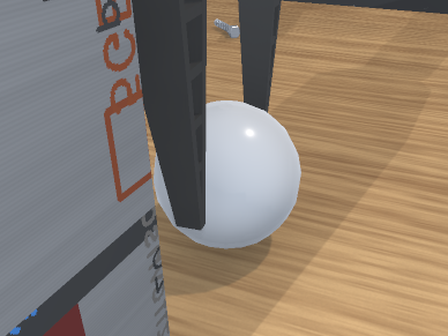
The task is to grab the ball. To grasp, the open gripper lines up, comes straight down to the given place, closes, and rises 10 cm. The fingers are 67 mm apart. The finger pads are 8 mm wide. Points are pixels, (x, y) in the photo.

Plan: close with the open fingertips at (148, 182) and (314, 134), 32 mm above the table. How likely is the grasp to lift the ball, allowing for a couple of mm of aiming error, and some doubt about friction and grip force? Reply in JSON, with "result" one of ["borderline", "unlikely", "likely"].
{"result": "likely"}
